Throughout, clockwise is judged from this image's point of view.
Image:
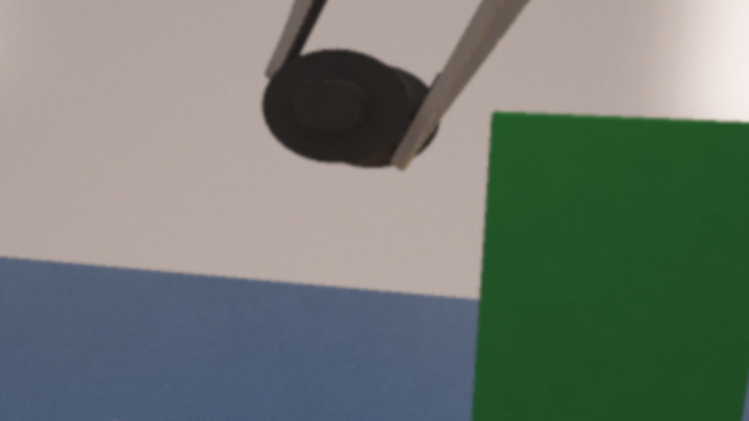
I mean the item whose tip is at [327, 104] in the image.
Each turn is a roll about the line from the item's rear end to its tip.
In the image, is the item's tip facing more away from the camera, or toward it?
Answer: toward

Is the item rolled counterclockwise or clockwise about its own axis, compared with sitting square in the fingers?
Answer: counterclockwise
